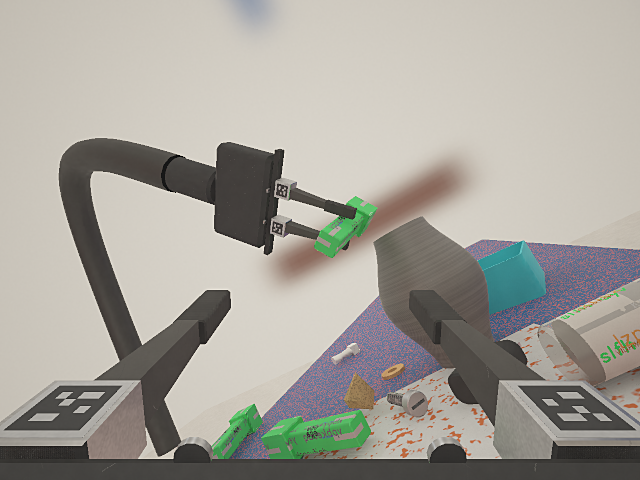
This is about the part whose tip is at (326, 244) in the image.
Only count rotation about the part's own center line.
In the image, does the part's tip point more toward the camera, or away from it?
Toward
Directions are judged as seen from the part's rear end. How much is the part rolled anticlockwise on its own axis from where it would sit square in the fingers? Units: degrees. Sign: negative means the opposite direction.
13
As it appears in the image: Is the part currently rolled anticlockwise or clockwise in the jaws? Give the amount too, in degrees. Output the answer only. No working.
Clockwise, 13°
